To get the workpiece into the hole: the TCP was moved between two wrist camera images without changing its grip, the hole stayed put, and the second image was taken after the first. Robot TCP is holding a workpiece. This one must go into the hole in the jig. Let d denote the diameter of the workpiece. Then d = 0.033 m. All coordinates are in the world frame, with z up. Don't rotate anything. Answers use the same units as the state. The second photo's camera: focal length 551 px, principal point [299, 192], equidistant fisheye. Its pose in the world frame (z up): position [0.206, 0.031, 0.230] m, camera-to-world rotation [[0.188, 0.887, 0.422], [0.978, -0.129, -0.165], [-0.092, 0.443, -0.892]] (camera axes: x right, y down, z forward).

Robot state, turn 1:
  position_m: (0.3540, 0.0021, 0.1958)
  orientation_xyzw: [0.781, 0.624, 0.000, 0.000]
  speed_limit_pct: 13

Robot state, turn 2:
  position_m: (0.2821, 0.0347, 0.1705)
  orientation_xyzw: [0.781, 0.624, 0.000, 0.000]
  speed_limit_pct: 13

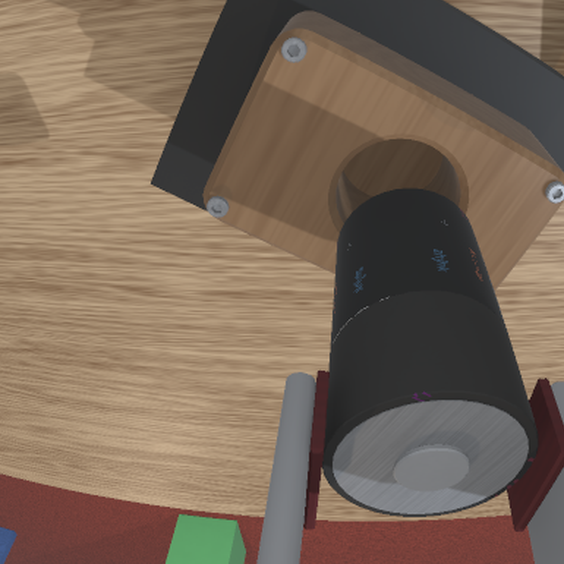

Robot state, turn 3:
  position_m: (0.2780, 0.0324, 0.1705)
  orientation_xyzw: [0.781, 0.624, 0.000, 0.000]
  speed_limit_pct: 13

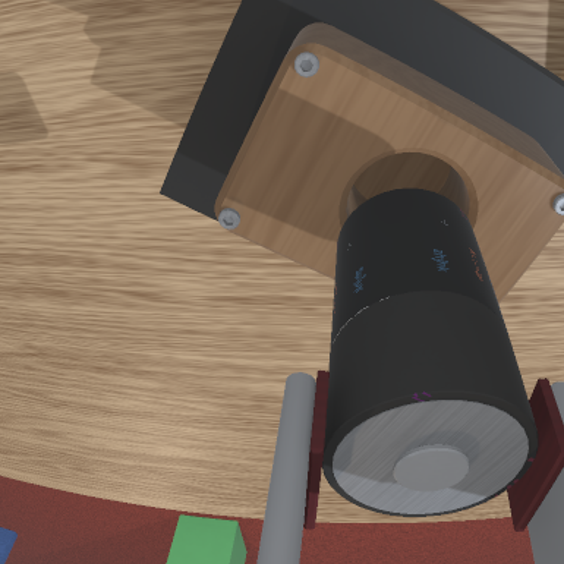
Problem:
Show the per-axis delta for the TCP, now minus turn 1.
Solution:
(-0.0760, 0.0303, -0.0253)
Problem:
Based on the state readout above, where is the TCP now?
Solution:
(0.2780, 0.0324, 0.1705)
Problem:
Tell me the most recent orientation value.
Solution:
[0.781, 0.624, 0.000, 0.000]
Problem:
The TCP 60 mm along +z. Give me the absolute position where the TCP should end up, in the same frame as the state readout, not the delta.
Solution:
(0.2780, 0.0324, 0.2305)
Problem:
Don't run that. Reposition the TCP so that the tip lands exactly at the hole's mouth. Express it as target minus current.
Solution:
(0.0005, 0.0022, -0.0185)
